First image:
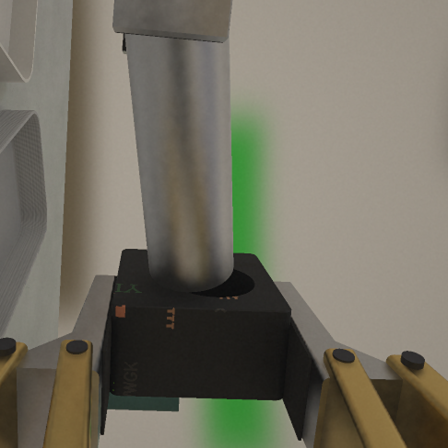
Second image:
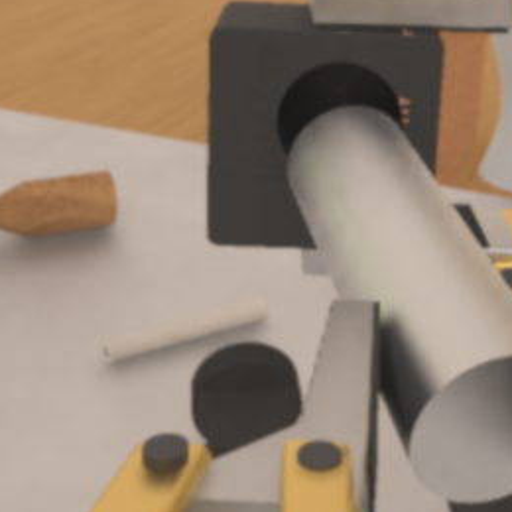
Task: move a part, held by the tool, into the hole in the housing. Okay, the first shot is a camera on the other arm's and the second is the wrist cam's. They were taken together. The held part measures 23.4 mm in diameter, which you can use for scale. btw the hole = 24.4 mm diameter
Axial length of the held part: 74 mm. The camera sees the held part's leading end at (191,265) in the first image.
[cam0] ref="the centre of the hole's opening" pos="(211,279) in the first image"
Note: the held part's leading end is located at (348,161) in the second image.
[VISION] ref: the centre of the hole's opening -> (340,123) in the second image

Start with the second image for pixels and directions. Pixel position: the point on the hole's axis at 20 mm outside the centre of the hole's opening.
(340,159)

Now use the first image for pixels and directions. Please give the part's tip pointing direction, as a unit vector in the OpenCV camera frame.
[0.08, 0.91, 0.41]

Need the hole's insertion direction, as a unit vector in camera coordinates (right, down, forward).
[-0.05, 0.99, 0.16]

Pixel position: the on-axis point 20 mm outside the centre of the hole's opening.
(215,211)

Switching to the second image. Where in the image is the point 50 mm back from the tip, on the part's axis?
(434,318)

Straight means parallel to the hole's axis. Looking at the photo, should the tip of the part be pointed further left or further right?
It should be pointed further right.

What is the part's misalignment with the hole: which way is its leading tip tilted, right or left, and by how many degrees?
Left, 14 degrees

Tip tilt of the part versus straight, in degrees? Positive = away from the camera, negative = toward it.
-8°

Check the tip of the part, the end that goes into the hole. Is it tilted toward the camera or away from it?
Toward the camera

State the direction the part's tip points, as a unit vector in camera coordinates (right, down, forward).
[-0.30, -0.38, 0.88]

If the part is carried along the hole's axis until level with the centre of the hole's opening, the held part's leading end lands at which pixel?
(347,153)

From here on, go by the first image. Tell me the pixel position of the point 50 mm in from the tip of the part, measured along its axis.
(180,90)

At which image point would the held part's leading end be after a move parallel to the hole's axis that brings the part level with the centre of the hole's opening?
(190,281)

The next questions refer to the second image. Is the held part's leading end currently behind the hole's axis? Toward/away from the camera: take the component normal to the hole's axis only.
yes

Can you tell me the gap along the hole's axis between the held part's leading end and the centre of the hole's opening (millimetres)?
4.6 mm

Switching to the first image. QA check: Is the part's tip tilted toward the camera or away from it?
The tip is tilted 16° away from the camera.
